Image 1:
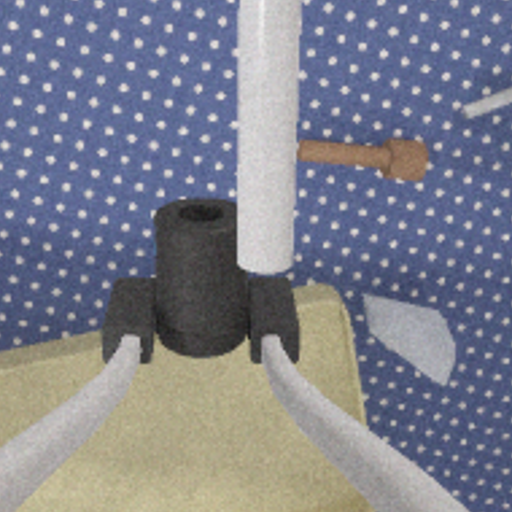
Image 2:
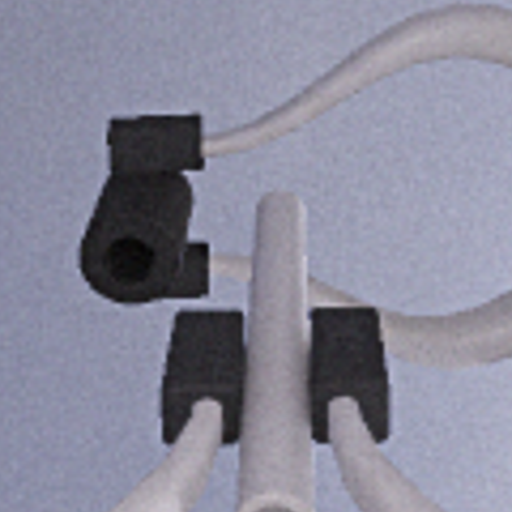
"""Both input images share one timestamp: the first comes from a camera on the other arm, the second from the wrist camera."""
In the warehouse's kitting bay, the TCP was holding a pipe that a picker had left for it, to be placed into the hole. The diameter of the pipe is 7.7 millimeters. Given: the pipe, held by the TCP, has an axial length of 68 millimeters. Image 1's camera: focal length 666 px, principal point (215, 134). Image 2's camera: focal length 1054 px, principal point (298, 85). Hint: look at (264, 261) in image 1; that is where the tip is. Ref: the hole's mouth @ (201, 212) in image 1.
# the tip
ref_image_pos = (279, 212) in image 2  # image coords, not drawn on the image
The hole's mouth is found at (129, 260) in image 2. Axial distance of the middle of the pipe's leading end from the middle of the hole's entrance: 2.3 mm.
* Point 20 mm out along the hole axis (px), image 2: (109, 328)
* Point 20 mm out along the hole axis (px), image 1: (200, 101)
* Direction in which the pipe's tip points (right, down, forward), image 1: [0.00, 0.97, 0.25]
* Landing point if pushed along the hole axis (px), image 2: (280, 206)
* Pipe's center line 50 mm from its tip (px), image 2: (276, 410)
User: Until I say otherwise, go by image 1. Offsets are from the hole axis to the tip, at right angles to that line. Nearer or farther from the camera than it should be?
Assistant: nearer
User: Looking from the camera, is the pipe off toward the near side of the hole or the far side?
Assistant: Near side
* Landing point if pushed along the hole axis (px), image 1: (264, 276)
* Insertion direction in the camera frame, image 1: [0.00, 0.97, 0.25]
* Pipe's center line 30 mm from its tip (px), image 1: (269, 45)
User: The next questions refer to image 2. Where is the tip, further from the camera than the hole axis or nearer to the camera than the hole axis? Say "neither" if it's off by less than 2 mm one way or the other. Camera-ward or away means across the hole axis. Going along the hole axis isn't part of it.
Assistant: Nearer
